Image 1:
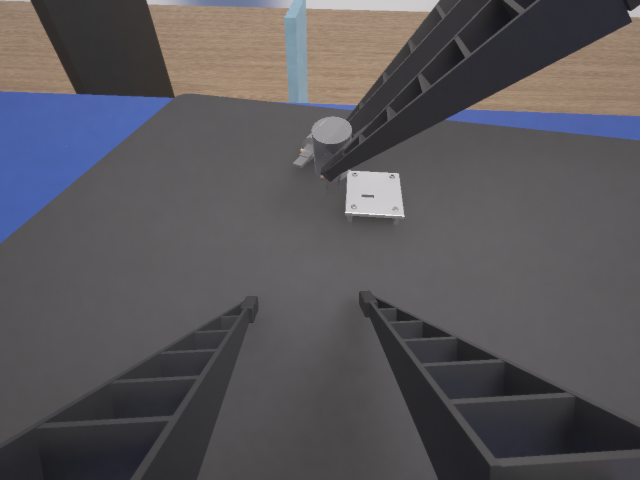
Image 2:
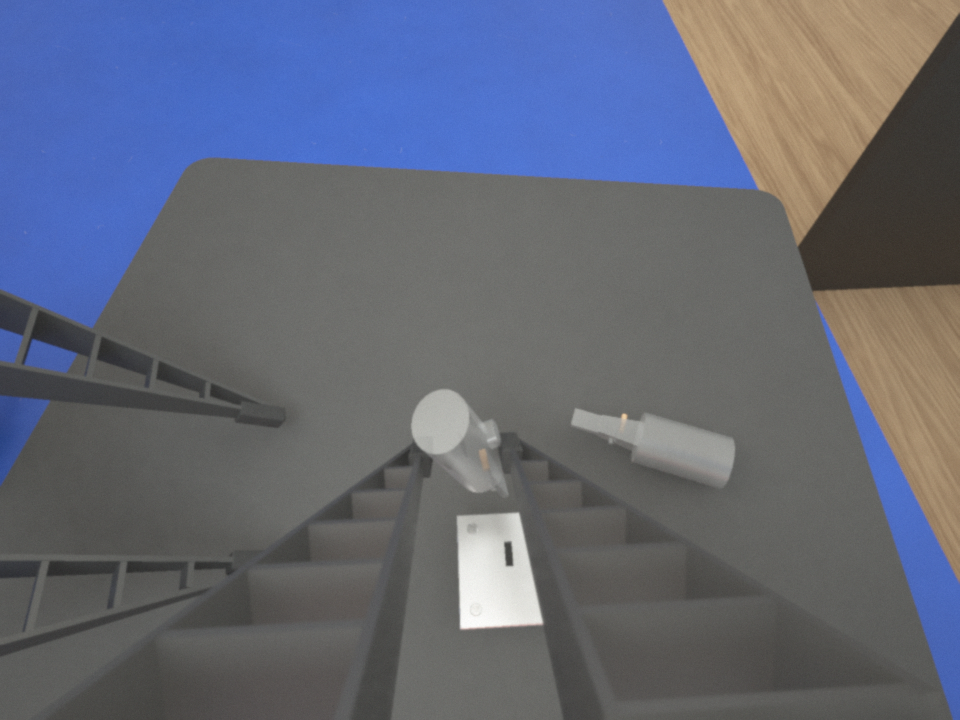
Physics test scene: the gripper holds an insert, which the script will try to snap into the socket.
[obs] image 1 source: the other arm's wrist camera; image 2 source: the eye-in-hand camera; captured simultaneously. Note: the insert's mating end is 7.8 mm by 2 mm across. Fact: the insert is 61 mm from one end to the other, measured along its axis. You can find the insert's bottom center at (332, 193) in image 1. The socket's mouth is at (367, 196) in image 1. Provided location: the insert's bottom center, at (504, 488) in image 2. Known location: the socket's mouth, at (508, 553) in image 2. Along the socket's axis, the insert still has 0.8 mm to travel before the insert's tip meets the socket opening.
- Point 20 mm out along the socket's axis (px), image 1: (371, 171)
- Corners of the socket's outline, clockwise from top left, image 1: (361, 194), (374, 195), (374, 197), (361, 197)
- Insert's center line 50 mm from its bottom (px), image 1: (331, 144)
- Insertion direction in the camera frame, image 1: [-0.01, 0.70, 0.72]
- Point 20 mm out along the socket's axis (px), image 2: (511, 538)
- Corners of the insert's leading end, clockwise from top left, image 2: (499, 479), (504, 477), (509, 496), (504, 498)
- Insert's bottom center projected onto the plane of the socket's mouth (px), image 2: (504, 488)
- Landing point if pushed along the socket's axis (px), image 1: (332, 193)
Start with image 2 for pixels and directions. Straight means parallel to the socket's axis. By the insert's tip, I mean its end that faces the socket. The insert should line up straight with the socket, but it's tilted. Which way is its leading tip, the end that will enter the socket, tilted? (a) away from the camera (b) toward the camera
a
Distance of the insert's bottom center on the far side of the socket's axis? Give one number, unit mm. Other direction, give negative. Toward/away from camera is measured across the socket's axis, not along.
23.2
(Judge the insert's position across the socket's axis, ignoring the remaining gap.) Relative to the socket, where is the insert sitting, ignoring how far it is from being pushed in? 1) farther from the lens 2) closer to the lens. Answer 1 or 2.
1
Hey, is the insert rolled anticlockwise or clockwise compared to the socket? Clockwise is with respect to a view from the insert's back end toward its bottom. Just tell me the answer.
Anticlockwise
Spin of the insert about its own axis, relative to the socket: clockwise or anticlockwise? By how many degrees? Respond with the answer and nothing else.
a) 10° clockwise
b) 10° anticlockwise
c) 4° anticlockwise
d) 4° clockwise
b
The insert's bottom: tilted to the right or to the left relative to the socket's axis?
Right
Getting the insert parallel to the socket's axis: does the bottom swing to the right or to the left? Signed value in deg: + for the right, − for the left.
-20
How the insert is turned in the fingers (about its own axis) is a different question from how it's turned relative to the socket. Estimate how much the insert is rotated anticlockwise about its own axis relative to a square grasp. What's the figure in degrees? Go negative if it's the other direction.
10
